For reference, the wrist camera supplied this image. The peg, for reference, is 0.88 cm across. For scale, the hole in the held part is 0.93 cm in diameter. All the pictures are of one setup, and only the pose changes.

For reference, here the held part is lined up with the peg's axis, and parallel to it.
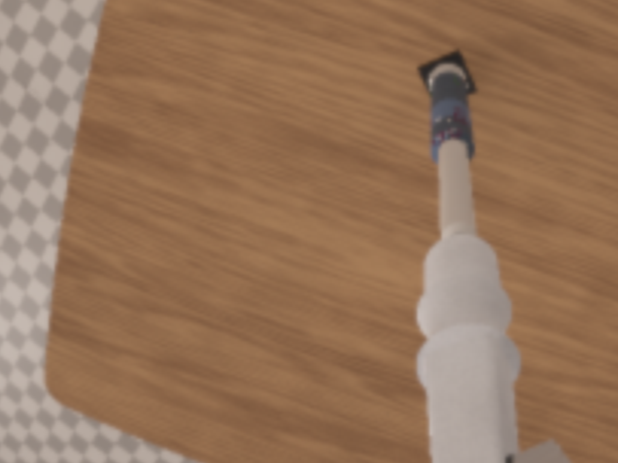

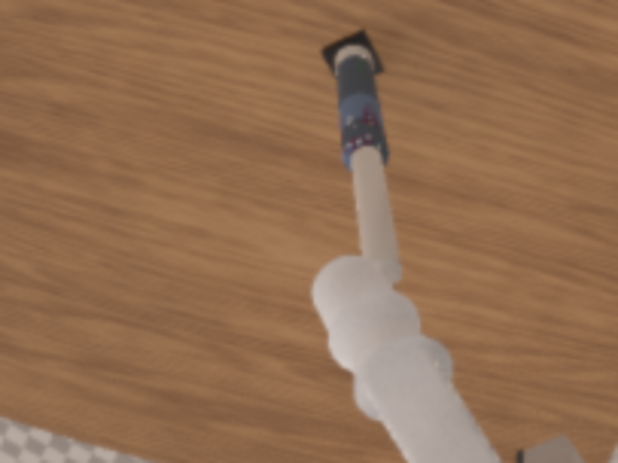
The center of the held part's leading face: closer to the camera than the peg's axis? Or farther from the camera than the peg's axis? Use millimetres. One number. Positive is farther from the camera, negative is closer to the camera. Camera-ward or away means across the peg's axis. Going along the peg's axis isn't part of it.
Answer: -2.2

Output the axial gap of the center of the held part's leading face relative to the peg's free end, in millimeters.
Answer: 4.4 mm

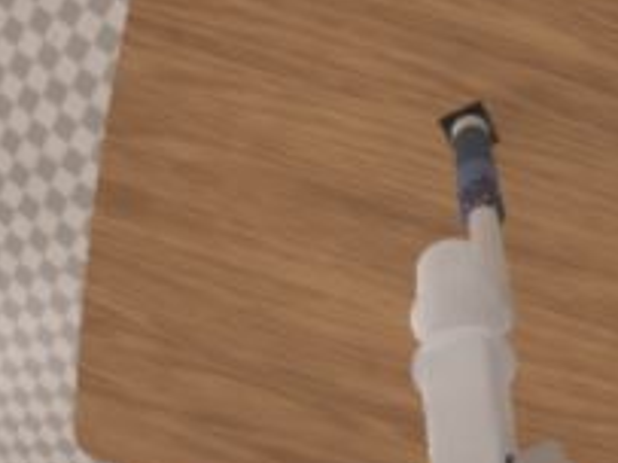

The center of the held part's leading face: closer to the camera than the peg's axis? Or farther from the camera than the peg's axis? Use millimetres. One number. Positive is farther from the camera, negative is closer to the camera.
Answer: -16.9

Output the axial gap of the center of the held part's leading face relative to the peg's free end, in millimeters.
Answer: 0.4 mm

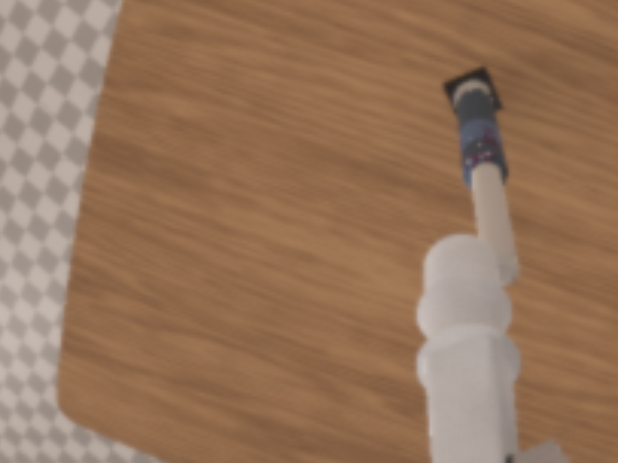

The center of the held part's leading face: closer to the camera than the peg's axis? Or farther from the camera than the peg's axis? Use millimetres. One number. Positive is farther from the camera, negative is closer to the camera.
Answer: -5.1

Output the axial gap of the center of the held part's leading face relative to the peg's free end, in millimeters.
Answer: 2.3 mm
